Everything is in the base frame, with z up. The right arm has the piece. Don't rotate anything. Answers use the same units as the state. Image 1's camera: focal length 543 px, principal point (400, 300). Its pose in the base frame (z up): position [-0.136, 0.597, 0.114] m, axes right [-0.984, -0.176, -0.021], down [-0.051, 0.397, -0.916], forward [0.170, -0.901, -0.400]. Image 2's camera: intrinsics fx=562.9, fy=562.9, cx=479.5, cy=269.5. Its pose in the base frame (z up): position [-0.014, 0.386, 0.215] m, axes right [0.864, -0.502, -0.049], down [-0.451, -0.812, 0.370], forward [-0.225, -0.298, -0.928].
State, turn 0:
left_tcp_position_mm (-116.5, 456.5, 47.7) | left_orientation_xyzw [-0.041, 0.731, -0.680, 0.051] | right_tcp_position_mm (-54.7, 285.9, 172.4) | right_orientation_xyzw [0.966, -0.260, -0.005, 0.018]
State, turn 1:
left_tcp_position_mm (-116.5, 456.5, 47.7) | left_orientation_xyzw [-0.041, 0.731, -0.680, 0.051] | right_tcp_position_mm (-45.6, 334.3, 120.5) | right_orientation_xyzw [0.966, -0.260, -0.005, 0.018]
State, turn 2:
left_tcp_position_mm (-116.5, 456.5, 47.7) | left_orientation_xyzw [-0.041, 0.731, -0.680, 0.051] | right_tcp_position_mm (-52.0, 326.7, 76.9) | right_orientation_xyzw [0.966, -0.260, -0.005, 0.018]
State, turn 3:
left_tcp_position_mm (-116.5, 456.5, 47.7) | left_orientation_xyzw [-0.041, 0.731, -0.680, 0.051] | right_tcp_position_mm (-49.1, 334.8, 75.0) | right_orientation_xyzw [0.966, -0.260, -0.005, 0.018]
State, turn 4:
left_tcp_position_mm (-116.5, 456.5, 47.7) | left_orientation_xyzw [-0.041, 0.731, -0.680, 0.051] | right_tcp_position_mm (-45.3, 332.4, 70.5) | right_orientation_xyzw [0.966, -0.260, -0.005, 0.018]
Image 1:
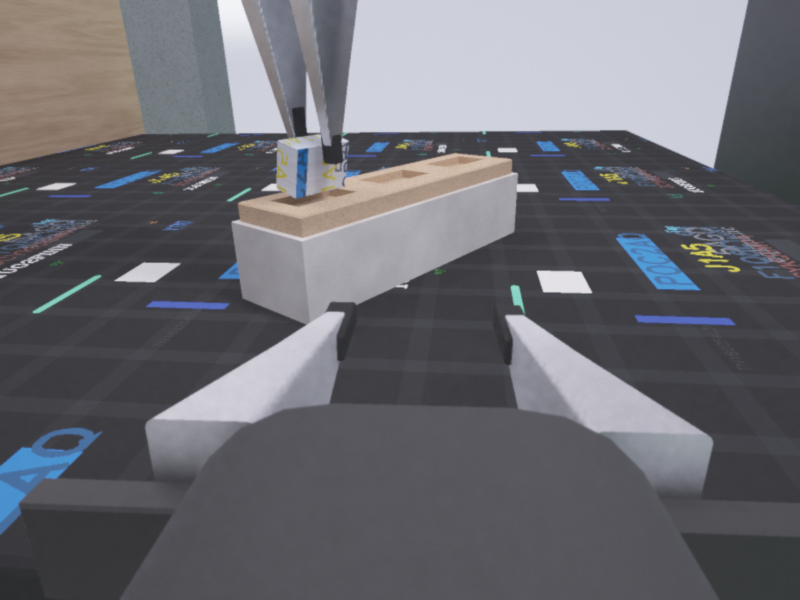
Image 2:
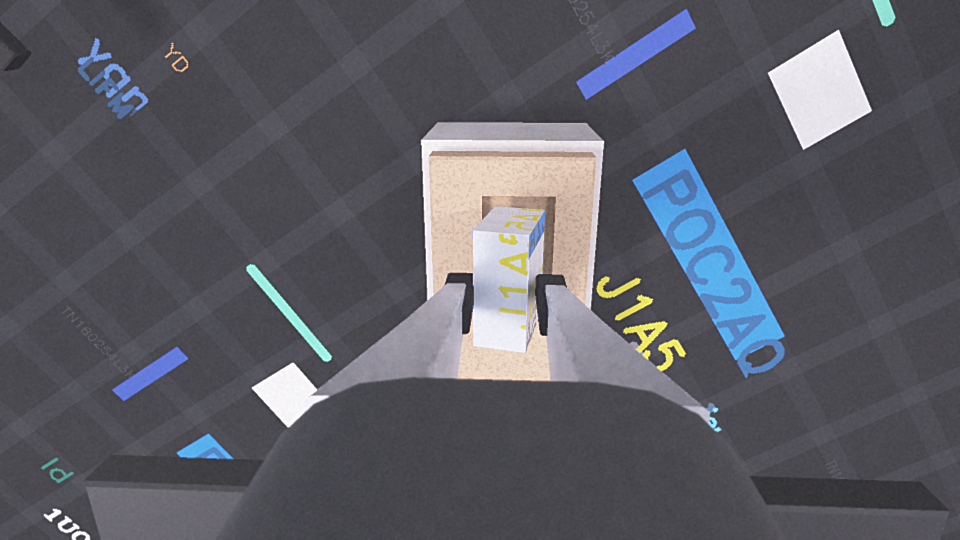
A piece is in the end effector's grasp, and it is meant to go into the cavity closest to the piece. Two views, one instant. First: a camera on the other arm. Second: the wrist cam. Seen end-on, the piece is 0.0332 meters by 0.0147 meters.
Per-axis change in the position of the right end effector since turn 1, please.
(0.3, -1.9, -50.0)
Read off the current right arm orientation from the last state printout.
[0.966, -0.260, -0.005, 0.018]
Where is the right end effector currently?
(-45.3, 332.4, 70.5)
